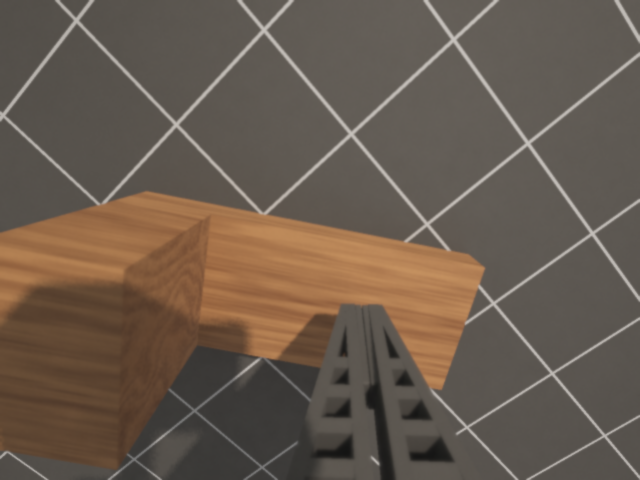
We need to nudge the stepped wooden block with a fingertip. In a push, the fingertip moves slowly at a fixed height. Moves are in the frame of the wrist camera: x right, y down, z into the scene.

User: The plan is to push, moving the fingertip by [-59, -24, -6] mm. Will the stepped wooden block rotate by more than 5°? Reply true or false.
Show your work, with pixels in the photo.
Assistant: The push goes from [360, 316] to [143, 232].
In the photo, it goes mostly left.
The center of mass is at [229, 299]. Projected to the push's height, it's at [222, 310].
The push's line passes above the center of mass.
Pushing left, above the center of mass, turns it counterclockwise.
Answer: true
